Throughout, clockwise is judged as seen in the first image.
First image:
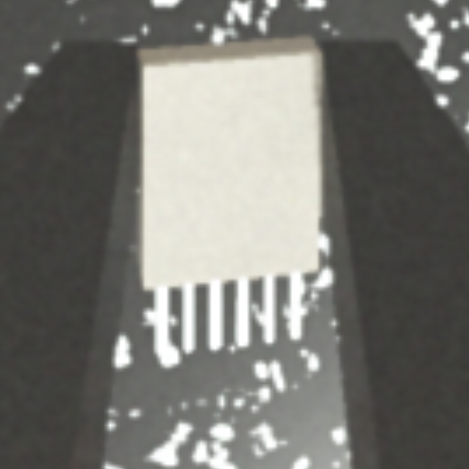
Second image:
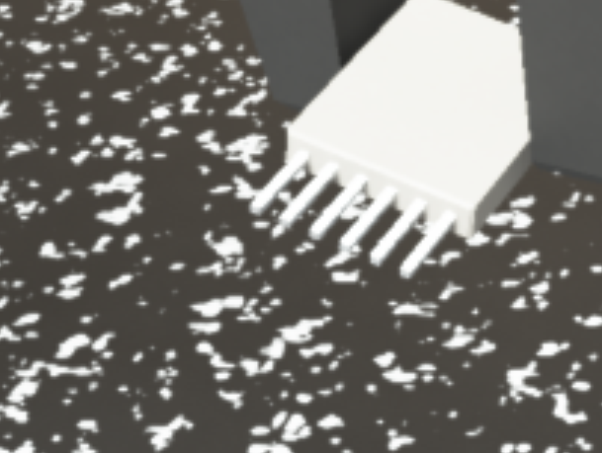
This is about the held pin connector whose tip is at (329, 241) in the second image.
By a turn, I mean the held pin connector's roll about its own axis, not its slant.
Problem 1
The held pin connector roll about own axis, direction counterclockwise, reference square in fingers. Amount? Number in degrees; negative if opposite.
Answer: 11.2
